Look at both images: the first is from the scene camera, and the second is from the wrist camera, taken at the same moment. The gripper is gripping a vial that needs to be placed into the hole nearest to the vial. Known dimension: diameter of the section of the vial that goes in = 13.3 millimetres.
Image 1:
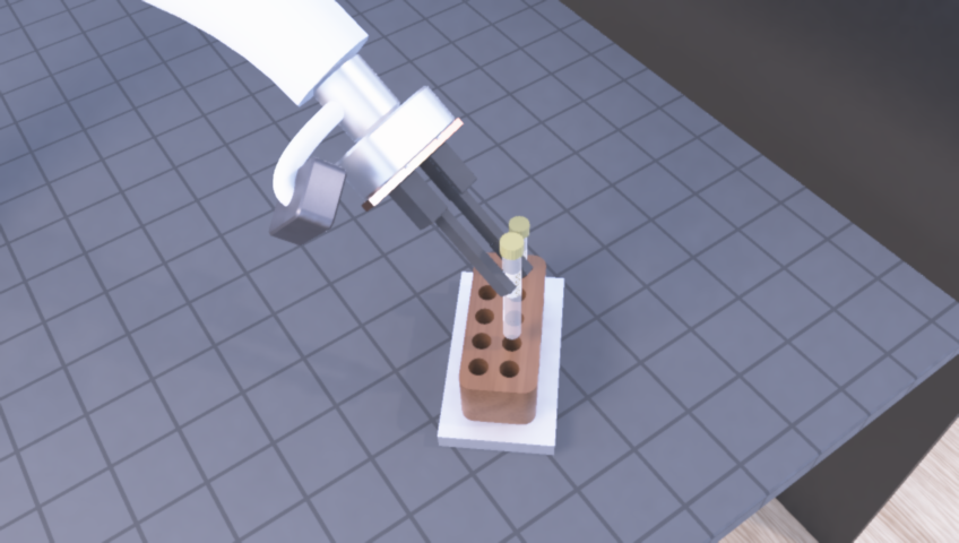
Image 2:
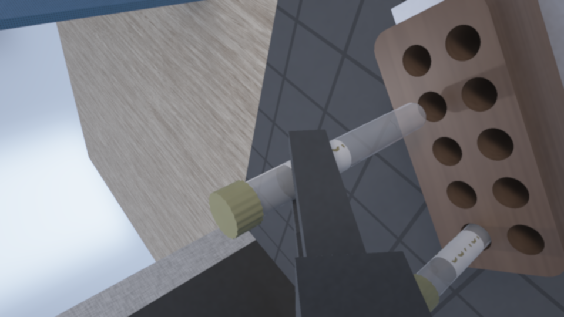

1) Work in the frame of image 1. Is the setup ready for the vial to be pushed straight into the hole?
Yes. It's lined up and straight, so push it straight in.
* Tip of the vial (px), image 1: (512, 332)
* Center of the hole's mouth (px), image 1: (511, 343)
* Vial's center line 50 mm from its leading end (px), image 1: (512, 294)
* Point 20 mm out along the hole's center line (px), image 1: (511, 329)
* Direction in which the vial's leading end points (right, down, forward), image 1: [0.03, 0.62, 0.78]
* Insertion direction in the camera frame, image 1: [0.03, 0.62, 0.78]
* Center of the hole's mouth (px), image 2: (431, 106)
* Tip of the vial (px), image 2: (414, 115)
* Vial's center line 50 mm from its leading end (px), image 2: (346, 150)
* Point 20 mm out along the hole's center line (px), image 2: (409, 118)
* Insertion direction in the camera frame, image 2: [0.75, -0.36, 0.55]
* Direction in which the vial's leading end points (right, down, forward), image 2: [0.75, -0.36, 0.55]
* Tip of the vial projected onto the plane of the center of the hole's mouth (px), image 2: (431, 106)
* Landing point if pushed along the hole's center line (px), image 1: (512, 343)
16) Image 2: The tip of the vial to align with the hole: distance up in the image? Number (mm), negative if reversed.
-0.3
